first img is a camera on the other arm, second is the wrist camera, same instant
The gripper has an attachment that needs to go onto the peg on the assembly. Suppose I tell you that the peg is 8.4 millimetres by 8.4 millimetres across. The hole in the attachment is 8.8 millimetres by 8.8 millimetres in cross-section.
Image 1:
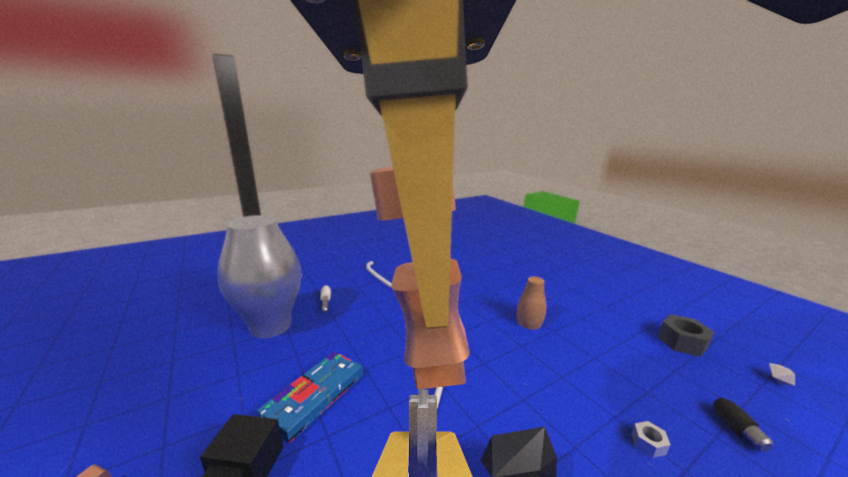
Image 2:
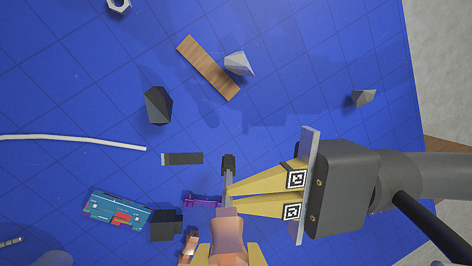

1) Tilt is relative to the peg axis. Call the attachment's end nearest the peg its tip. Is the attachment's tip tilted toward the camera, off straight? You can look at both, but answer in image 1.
No.

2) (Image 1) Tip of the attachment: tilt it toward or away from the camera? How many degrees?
Toward, 4.5°

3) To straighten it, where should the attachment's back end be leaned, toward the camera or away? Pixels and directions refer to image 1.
It should be leaned away from the camera.

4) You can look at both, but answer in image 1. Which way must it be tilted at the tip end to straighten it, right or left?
left

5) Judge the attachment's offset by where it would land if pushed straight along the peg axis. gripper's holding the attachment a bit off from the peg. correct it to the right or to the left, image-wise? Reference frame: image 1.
to the left

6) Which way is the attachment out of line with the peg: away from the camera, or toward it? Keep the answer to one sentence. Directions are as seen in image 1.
It is out of line away from the camera.
